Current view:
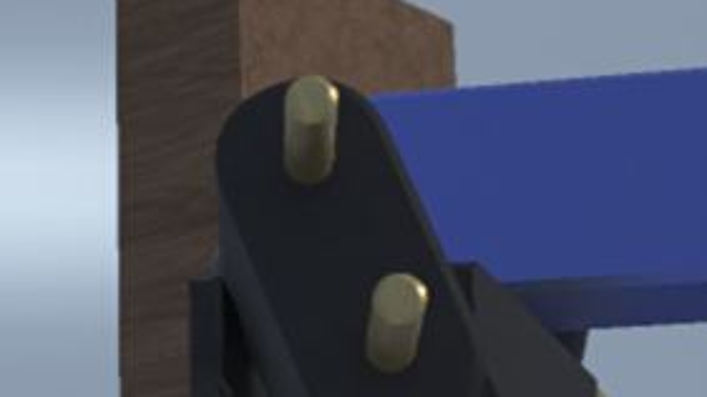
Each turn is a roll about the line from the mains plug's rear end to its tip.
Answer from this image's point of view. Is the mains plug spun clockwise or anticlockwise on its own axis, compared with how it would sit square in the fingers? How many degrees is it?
anticlockwise, 20.5°
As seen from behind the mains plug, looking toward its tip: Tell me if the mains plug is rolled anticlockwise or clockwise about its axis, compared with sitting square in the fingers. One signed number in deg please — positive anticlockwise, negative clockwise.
-20.5
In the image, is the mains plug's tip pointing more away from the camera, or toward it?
toward
